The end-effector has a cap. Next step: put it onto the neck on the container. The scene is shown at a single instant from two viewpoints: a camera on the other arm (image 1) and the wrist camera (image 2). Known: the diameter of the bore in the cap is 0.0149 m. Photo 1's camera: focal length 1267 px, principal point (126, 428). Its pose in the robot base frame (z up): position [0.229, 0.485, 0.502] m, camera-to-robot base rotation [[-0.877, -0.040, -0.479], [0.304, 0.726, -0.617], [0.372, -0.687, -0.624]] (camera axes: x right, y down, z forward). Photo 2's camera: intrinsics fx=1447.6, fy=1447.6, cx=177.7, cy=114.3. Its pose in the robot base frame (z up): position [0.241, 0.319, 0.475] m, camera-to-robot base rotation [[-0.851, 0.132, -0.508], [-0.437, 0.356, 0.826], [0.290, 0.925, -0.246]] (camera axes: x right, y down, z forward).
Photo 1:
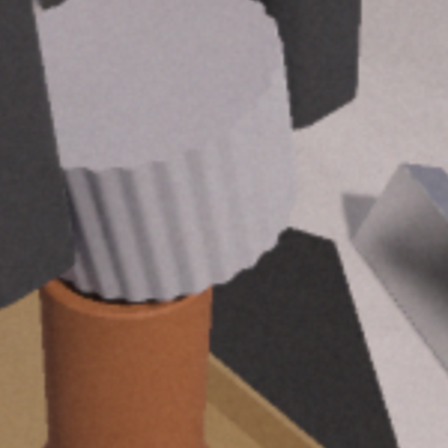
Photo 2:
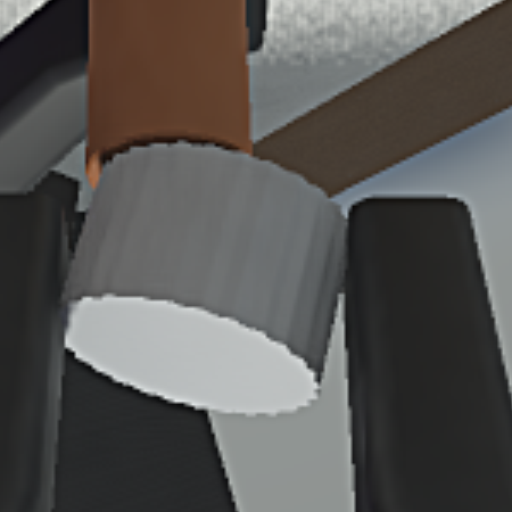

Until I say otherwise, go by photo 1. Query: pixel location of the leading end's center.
(163, 200)
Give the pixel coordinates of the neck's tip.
(125, 261)
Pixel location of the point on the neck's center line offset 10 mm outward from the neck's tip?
(125, 144)
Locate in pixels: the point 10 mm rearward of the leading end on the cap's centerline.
(138, 95)
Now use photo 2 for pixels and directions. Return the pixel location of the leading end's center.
(224, 211)
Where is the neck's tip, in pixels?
(169, 175)
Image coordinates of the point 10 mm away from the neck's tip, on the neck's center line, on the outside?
(171, 292)
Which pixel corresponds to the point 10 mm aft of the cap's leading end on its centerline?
(192, 327)
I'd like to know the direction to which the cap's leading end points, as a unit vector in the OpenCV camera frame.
[0.25, -0.84, 0.49]
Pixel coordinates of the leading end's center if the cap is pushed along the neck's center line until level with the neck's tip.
(223, 173)
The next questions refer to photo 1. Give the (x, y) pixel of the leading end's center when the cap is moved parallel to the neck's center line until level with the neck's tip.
(162, 237)
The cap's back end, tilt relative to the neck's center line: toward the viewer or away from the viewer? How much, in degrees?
toward, 11 degrees
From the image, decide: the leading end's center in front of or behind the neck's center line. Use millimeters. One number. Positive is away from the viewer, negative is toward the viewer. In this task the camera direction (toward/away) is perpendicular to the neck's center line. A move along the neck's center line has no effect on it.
3.2
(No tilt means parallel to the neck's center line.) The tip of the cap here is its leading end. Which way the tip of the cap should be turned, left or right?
It should be turned to the left.
